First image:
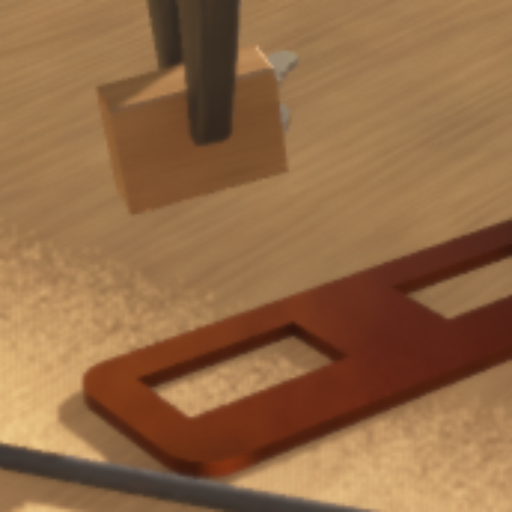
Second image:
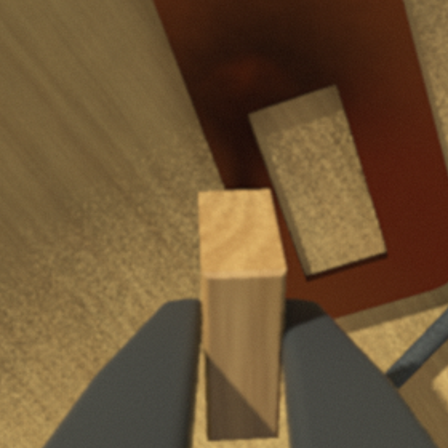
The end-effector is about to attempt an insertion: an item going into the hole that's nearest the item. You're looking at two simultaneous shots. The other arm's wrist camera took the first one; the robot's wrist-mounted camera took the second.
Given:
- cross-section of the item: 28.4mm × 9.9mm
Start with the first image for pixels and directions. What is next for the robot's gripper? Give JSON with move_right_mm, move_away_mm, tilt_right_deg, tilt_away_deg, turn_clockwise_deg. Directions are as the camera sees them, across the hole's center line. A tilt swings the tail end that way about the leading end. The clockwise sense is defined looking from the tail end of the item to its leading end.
{"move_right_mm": 7.0, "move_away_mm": -13.5, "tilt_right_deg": 7, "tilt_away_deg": 8, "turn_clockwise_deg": -19}
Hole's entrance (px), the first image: (244, 367)
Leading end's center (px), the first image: (202, 181)
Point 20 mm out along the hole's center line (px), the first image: (244, 264)
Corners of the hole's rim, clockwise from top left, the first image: (135, 378), (293, 321), (349, 356), (189, 417)
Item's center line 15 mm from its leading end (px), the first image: (189, 105)
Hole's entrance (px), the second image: (320, 188)
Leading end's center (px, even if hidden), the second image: (233, 272)
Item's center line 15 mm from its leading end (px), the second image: (240, 336)
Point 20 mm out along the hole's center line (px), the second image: (329, 231)
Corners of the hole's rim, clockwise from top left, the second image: (247, 114), (336, 84), (388, 257), (306, 282)
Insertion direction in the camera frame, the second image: [0.02, -0.40, 0.92]
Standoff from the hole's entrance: 29.2 mm
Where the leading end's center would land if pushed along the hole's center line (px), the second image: (238, 203)
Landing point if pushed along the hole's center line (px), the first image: (204, 330)

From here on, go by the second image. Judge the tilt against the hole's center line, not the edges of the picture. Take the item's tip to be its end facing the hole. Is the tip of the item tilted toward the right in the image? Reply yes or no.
no
